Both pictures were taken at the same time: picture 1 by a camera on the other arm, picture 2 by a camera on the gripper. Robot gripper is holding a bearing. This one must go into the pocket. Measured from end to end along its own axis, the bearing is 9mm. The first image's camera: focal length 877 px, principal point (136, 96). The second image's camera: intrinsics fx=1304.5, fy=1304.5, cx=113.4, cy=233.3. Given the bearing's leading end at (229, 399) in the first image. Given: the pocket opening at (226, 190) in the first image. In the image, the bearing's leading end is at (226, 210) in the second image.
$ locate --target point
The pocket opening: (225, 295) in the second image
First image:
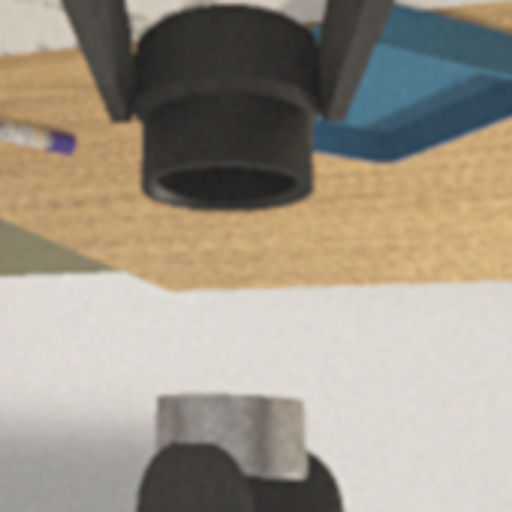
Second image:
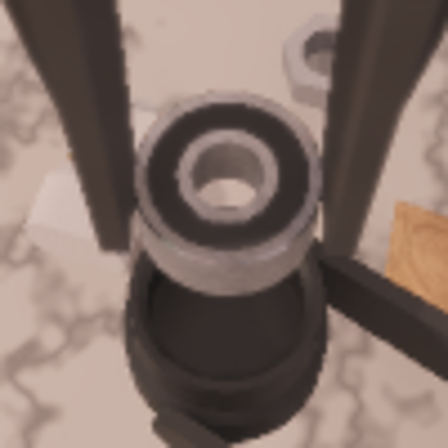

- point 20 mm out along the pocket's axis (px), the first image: (227, 332)
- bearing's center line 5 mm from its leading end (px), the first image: (230, 440)
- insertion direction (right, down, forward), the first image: [0.03, -0.92, 0.38]
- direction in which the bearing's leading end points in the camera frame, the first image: [0.03, -0.92, 0.39]
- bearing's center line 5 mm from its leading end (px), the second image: (227, 191)
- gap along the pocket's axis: 28.7 mm
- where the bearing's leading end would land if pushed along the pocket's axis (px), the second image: (225, 298)
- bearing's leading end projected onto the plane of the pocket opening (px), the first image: (228, 189)
